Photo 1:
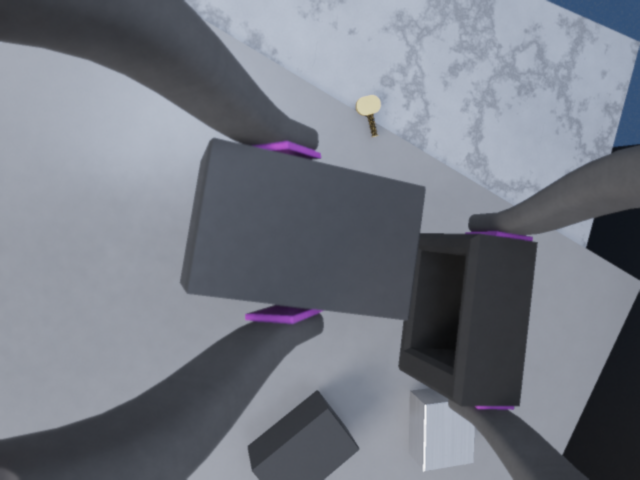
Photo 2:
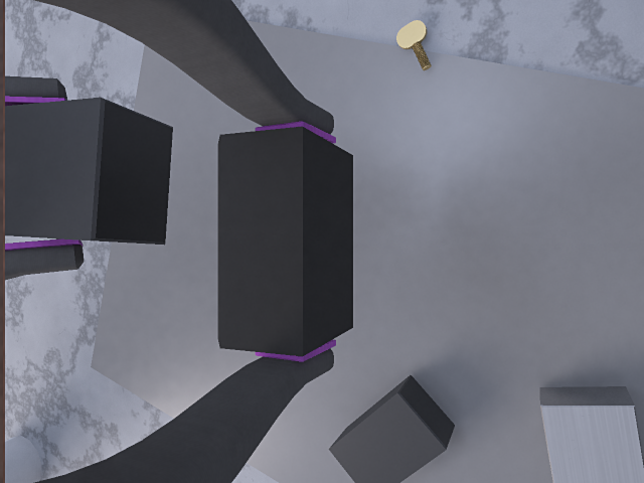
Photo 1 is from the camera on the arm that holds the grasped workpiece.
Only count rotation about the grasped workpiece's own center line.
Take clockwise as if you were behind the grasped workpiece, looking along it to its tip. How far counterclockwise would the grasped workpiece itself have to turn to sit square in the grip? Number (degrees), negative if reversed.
-2
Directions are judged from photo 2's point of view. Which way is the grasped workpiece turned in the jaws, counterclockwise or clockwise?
clockwise
